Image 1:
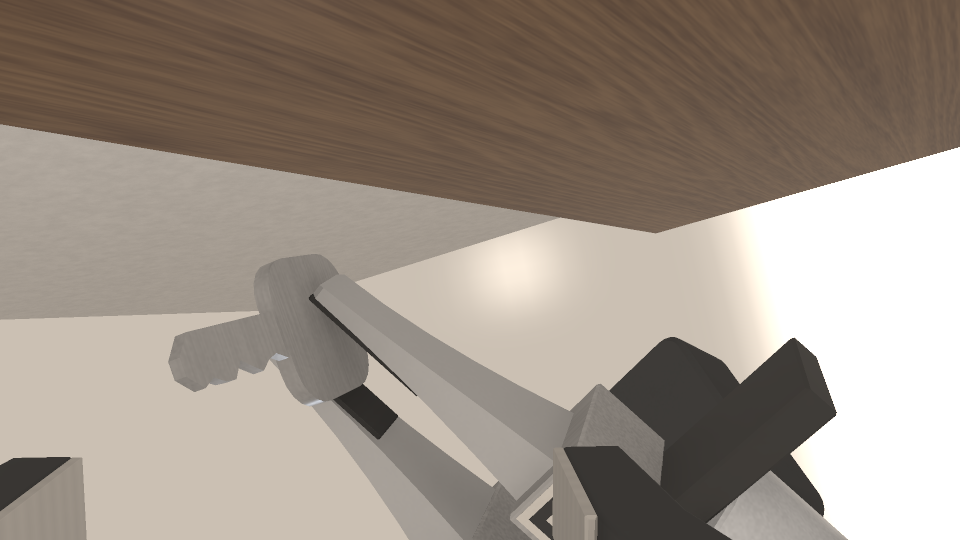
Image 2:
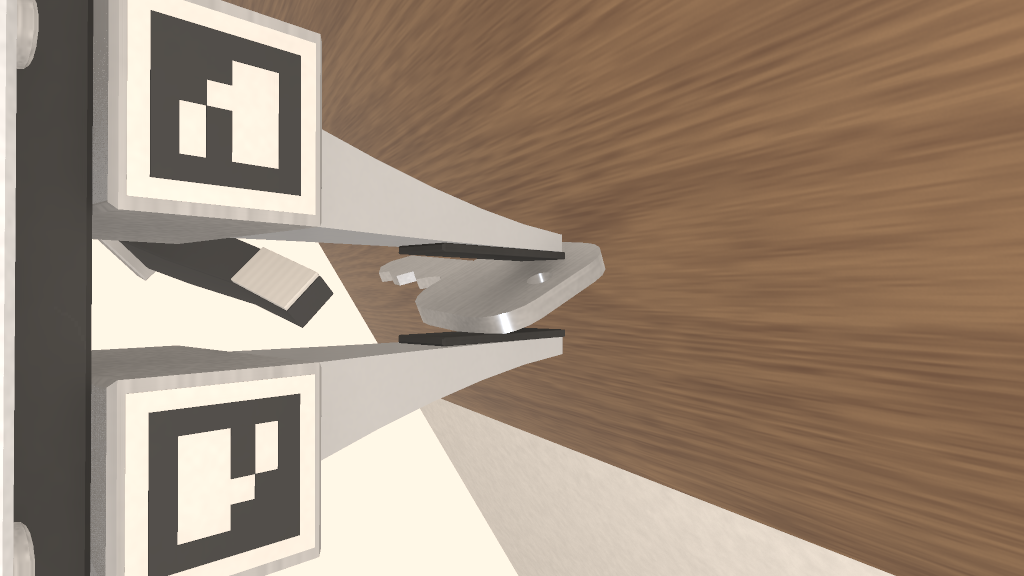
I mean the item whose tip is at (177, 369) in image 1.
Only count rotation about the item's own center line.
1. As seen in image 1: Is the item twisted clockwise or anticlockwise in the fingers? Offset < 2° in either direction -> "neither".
Clockwise

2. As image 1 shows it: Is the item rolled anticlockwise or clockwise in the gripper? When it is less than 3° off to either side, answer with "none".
Clockwise

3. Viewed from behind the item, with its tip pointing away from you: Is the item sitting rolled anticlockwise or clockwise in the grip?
Anticlockwise

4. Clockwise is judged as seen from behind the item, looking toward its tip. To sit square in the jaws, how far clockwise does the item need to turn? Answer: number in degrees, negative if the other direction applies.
27
